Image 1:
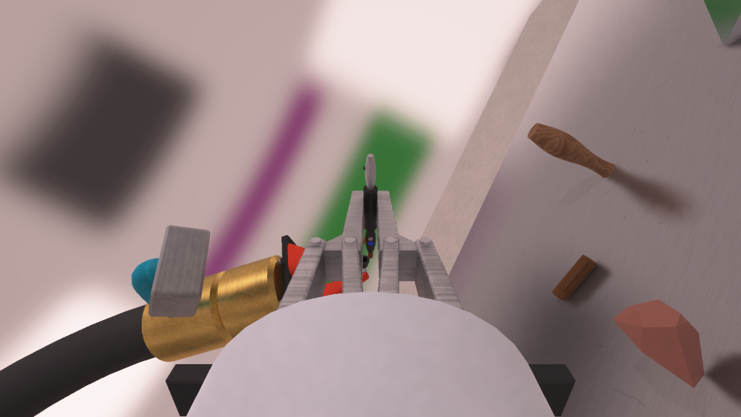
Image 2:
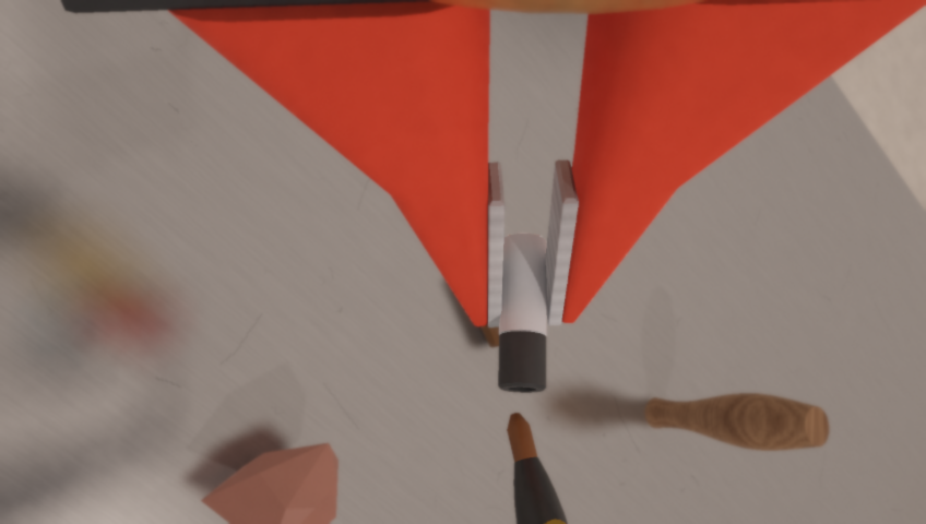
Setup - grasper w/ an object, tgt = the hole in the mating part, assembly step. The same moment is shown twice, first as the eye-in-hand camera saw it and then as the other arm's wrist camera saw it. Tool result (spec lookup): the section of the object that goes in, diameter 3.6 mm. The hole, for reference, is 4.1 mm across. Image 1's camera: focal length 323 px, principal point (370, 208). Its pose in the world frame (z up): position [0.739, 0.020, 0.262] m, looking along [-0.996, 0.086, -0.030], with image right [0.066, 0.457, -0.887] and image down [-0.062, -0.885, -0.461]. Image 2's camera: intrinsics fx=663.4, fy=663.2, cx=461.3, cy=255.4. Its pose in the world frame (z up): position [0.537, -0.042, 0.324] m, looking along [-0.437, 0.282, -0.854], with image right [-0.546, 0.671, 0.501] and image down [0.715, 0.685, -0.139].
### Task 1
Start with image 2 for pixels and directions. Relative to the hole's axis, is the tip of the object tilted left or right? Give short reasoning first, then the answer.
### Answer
Tip at (515, 413)
10 mm back along its center line: (531, 480)
If it were straight, that would be at (514, 482)
The difference has a component of 17.1 px right
At about 6.82 px/mm, that's 17.1 / 6.82 = 2.5 mm
Its rear end leans asin(2.5 / 10) = 14° that way, so its tip points left
So: Left
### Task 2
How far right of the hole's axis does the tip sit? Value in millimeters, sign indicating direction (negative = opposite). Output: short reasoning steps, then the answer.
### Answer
Tip at (515, 413), hole at (522, 389)
Gap along the axis ≈ 3.2 mm
Pushed straight in, it lands at (515, 392)
Its miss has a component of 6.7 px left
Scale that way ≈ 6.58 px/mm
Offset = 6.7 / 6.58 = 1.0 mm
So: -1.0
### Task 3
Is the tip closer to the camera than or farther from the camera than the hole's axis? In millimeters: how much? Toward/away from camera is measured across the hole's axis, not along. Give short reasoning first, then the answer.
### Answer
Image 2: tip at (515, 413), hole at (522, 389)
Image 1: tip at (370, 257), hole at (364, 259)
Let g be the gap along the axis, d the offset away from image 2's camera, and s the offset to the right in image 2
s ≈ -1.0 mm
In image 2 it looks 3.7 mm out along the axis: 0.99 g + 0.15 d = 3.7
In image 1 it looks 3.6 mm across the axis (right is positive): 0.86 d - 0.51 s = 3.6
Solving: g = 3.2 mm, d = 3.6 mm
So: 3.6 mm farther
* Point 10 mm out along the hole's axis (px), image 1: (366, 252)
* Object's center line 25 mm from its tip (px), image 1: (370, 233)
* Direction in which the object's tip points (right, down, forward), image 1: [0.00, 0.75, 0.66]
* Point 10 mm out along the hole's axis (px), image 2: (521, 459)
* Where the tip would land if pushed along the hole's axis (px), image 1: (369, 259)
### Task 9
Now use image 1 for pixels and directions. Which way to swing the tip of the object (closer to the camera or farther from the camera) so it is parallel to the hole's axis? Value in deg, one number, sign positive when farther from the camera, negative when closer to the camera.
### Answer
+9
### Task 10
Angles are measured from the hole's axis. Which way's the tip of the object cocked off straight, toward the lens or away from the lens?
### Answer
Toward
